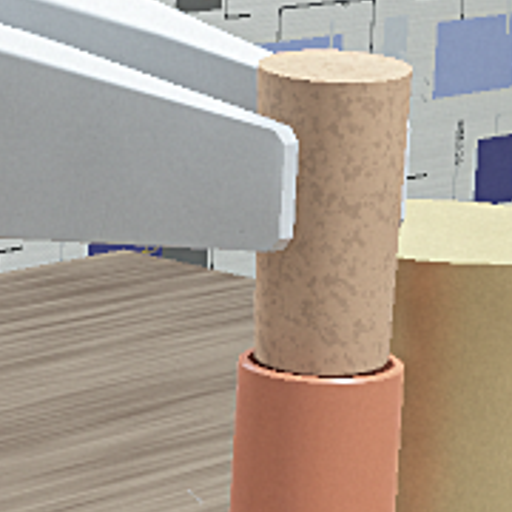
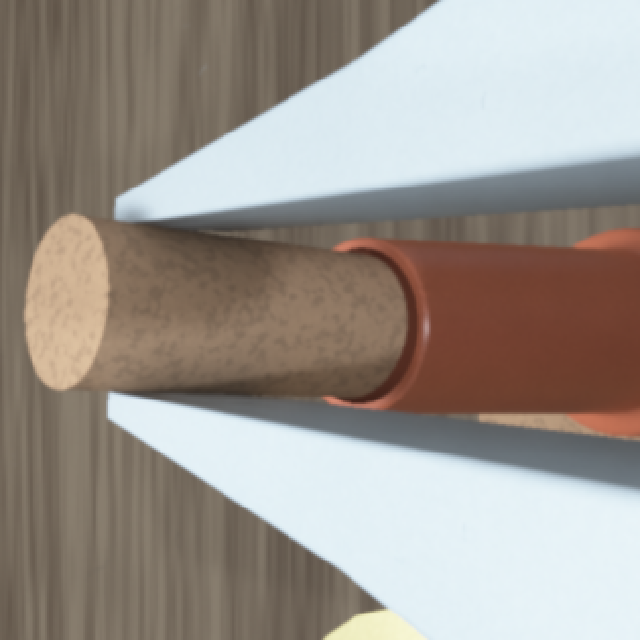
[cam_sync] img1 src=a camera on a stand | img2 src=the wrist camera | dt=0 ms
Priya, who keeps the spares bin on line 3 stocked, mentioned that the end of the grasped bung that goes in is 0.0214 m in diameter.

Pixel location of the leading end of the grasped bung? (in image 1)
(321, 355)
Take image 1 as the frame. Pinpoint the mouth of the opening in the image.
(321, 360)
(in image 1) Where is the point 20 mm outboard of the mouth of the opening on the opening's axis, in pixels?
(329, 228)
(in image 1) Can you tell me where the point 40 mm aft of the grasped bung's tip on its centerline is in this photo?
(334, 93)
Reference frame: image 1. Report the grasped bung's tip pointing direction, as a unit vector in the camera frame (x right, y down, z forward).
[-0.06, 0.98, 0.17]
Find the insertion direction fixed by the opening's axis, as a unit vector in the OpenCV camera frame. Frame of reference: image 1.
[-0.07, 0.99, 0.12]
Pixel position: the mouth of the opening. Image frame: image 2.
(356, 326)
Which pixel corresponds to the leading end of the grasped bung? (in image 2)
(352, 325)
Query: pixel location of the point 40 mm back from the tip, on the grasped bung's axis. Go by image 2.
(93, 304)
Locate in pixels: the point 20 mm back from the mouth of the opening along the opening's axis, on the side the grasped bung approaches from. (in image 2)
(233, 323)
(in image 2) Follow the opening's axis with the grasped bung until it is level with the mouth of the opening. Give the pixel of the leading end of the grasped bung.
(356, 326)
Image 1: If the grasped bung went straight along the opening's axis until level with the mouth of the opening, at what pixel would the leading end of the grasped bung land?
(321, 360)
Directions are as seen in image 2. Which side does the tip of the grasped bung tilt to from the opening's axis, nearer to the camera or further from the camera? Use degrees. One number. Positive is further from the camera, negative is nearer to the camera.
-2
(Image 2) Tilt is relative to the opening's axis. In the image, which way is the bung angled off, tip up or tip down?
Tip down
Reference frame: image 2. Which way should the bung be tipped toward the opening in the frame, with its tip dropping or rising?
rising
